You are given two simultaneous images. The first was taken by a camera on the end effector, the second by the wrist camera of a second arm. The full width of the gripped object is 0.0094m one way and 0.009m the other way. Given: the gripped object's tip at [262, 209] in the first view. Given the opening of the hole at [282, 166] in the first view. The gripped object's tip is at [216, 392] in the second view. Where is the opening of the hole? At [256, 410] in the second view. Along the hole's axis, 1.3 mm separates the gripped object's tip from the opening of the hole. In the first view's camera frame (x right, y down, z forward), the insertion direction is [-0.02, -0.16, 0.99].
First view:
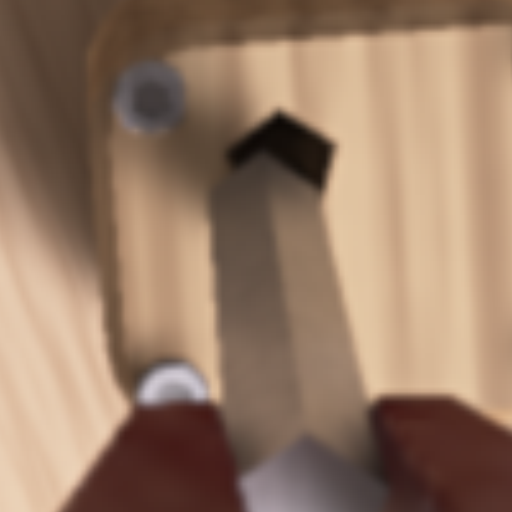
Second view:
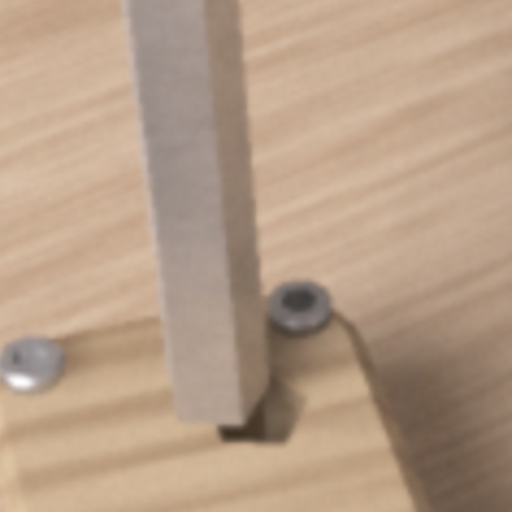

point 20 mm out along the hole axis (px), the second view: [245, 254]
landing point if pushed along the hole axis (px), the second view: [217, 402]

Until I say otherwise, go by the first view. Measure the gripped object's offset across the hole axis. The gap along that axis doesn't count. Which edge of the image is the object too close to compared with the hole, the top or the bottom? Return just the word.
bottom
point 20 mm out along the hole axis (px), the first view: [303, 223]
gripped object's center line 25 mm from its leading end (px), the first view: [274, 289]

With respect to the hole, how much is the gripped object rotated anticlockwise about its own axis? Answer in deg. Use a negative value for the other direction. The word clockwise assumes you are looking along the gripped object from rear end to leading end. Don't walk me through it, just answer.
-3
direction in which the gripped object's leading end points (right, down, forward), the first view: [0.02, -0.17, 0.99]
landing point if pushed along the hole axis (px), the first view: [261, 205]

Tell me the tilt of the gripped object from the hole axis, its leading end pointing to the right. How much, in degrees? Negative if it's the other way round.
2

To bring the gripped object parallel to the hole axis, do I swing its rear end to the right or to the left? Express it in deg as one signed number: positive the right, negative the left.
2
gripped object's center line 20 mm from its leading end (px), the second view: [199, 229]
